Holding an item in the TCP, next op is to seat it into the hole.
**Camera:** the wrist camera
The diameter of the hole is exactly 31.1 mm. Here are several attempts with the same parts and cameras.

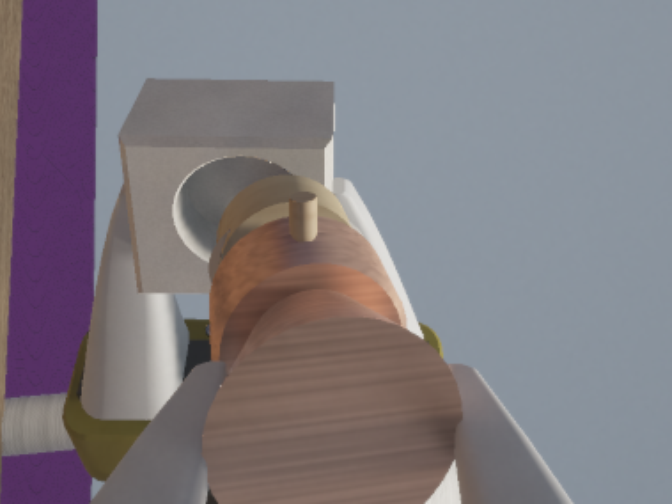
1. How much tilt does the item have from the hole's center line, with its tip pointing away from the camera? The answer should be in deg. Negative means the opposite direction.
15
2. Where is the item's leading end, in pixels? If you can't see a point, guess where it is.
(282, 234)
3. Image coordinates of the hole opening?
(243, 215)

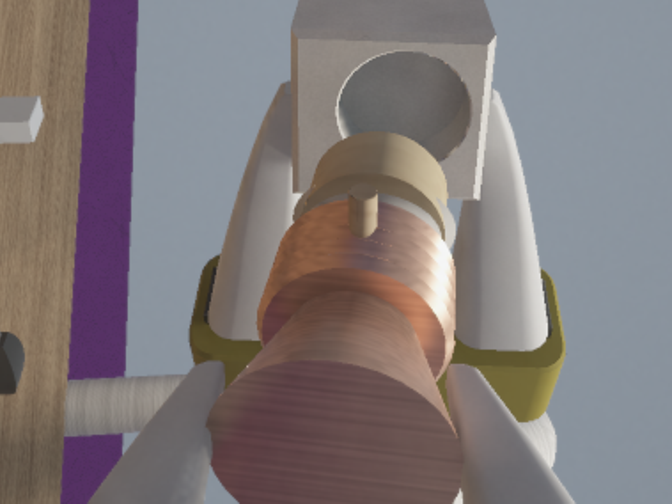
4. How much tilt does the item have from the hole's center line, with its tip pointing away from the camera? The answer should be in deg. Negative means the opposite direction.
-1
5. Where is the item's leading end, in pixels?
(380, 186)
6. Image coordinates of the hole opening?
(404, 113)

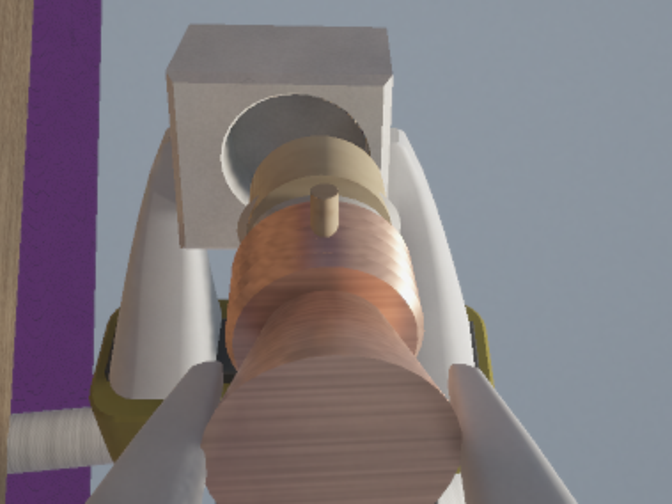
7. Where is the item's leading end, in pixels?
(317, 191)
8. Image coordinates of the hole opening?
(296, 161)

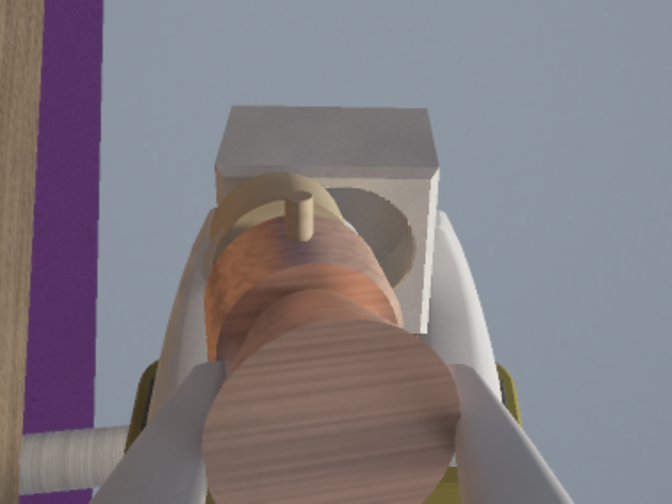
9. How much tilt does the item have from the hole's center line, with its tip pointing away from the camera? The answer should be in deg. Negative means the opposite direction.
11
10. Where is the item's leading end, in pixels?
(276, 231)
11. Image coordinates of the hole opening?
(341, 249)
